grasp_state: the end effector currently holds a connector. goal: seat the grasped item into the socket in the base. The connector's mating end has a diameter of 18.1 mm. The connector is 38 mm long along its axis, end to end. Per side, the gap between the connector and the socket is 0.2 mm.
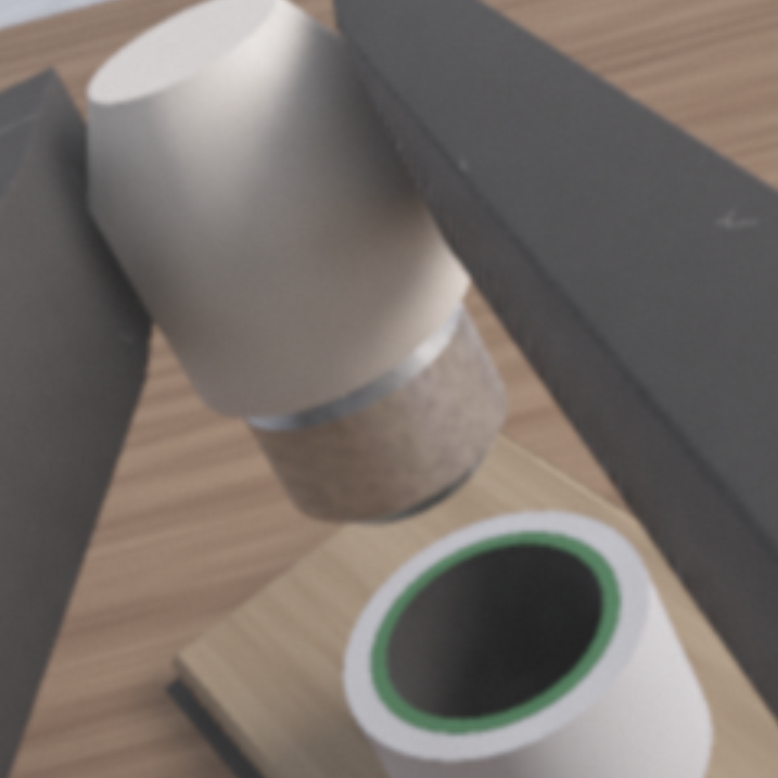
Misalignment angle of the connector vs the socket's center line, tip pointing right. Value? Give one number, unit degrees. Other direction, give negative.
1
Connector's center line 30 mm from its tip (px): (231, 137)
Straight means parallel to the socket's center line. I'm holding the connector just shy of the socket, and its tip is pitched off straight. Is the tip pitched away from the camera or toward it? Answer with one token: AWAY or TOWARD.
TOWARD
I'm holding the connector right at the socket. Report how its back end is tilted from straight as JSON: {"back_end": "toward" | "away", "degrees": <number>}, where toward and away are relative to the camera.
{"back_end": "away", "degrees": 4}
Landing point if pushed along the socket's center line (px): (491, 626)
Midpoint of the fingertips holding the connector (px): (240, 103)
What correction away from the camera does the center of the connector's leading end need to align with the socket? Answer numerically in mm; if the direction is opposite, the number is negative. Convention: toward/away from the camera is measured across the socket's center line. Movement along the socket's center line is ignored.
-0.1
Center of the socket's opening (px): (493, 627)
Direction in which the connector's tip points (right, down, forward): [0.44, 0.83, 0.34]
